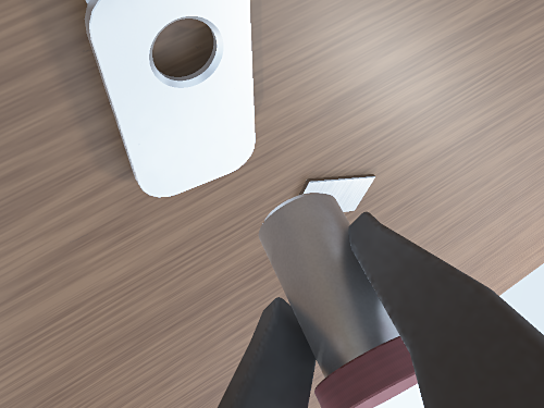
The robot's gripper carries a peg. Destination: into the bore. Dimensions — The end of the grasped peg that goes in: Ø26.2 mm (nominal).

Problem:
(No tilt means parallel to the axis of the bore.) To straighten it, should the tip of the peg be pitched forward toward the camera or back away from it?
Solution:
The tip should be pitched back away from the camera.
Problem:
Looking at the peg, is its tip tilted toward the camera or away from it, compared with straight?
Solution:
toward
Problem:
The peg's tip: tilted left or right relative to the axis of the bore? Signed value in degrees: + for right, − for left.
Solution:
9
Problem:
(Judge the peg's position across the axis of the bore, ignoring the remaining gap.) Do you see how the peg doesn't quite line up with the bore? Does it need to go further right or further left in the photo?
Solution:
It needs to go further right.
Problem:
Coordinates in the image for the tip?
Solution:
[296, 215]
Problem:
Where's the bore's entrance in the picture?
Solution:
[187, 53]
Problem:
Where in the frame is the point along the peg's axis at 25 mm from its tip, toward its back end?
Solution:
[332, 285]
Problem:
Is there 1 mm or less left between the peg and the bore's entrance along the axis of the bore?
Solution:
No
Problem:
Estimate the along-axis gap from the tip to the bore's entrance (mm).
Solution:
88.0
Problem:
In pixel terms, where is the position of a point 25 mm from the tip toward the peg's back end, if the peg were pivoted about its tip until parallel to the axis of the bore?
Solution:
[342, 276]
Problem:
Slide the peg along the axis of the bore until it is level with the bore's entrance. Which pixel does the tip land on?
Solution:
[174, 59]
